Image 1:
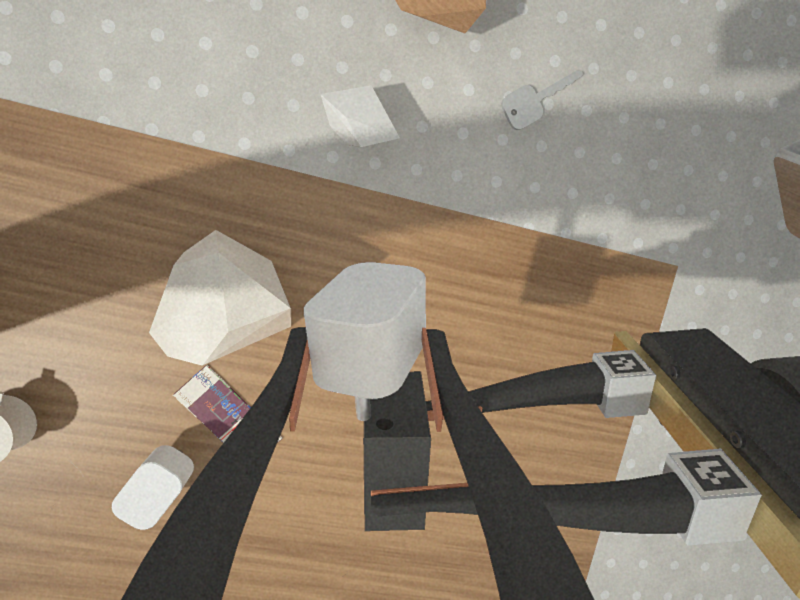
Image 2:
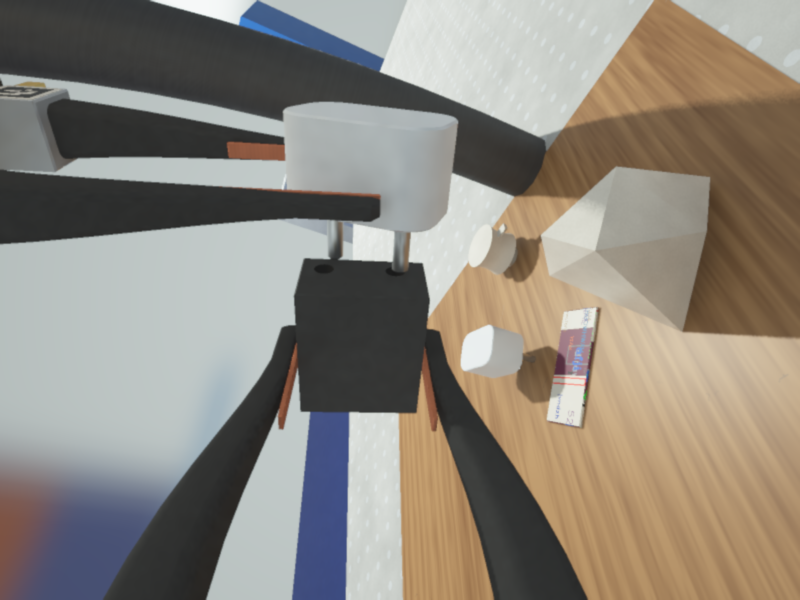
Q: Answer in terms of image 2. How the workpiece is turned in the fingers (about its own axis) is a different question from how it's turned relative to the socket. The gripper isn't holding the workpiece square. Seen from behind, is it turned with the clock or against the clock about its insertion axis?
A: It's turned with the clock.
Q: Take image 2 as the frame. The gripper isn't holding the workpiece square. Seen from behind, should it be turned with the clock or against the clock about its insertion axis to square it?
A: It should be turned against the clock.
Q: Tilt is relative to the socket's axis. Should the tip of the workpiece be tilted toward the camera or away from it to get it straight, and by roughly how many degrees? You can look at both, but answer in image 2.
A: Away from the camera, 3.2°
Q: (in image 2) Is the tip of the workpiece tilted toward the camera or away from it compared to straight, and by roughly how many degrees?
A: Toward the camera, 3.2°
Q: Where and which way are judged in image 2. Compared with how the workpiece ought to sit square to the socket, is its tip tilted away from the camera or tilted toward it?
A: Toward it
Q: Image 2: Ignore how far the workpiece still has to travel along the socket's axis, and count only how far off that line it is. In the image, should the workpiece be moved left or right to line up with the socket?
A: Left
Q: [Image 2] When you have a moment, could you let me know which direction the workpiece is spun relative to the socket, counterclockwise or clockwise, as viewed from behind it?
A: Clockwise
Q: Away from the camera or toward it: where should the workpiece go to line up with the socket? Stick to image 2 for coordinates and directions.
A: Toward it
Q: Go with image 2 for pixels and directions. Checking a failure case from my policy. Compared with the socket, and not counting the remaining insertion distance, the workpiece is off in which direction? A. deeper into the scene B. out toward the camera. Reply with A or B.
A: A
